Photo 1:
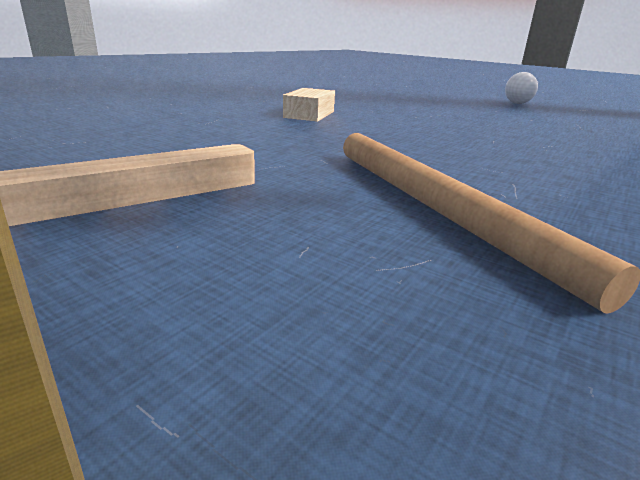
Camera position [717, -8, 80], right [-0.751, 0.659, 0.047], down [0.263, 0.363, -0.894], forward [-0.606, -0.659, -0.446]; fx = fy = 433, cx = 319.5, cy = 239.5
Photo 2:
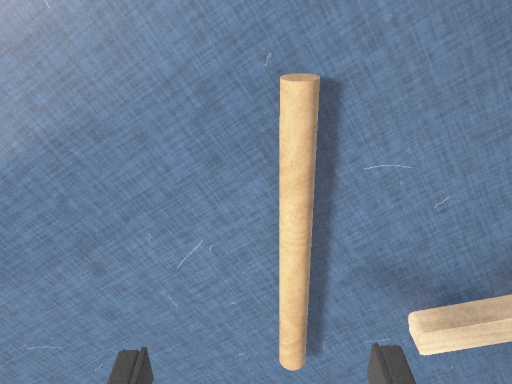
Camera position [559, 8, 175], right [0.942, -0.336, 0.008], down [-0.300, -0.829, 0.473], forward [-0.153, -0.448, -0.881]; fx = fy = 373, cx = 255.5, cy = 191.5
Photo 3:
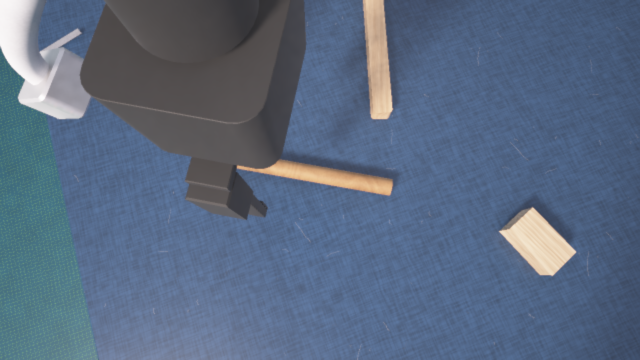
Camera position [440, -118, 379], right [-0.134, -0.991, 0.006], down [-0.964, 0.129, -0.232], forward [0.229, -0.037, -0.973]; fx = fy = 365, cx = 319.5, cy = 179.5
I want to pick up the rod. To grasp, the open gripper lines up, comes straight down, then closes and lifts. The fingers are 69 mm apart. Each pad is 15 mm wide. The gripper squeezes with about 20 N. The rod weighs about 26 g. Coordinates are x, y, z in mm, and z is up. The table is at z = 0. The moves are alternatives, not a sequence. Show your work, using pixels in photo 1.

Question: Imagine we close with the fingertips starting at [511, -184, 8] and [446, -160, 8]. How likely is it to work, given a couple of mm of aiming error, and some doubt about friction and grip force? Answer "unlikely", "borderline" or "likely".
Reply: Open fingertips: [376, 154] and [466, 149]
Their height above the table: 8 mm
Way in: a finger hits the rod at [365, 138].
Answer: unlikely

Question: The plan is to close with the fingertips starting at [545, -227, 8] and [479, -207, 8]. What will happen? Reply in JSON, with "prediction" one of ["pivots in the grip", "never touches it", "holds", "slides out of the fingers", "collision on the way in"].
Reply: Open fingertips: [292, 146] and [383, 140]
Their height above the table: 8 mm
Way in: clear.
Between the pads: nothing. They close 4 mm to the side of it.
Answer: {"prediction": "never touches it"}

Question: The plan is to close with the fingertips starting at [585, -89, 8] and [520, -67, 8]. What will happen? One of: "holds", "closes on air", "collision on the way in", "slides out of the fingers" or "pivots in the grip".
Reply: Open fingertips: [431, 238] and [561, 218]
Their height above the table: 8 mm
Way in: clear.
The fingers overlap it by 9 mm from their tips.
Width at the pads: 16 mm
Once gripped, the pads press on it about 5° from head-on.
Weight: about 26 g
Center of mass: [441, 192], 41 mm horizontally from the middle of where it's gripped
The pads can hold that.
Answer: holds

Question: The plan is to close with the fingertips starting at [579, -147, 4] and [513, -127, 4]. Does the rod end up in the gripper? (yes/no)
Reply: Open fingertips: [337, 199] and [450, 185]
Their height above the table: 4 mm
Way in: clear.
The fingers overlap it by 13 mm from their tips.
Width at the pads: 17 mm
Once gripped, the pads press on it head-on.
Weight: about 26 g
Center of mass: [441, 192], 18 mm horizontally from the middle of where it's gripped
The pads can hold that.
Answer: yes

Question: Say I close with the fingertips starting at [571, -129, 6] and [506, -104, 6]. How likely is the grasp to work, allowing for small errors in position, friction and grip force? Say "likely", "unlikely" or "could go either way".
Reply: Open fingertips: [377, 205] and [496, 193]
Their height above the table: 6 mm
Way in: clear.
The fingers overlap it by 12 mm from their tips.
Width at the pads: 17 mm
Once gripped, the pads press on it head-on.
Weight: about 26 g
Center of mass: [441, 192], 0 mm horizontally from the middle of where it's gripped
The pads can hold that.
Answer: likely
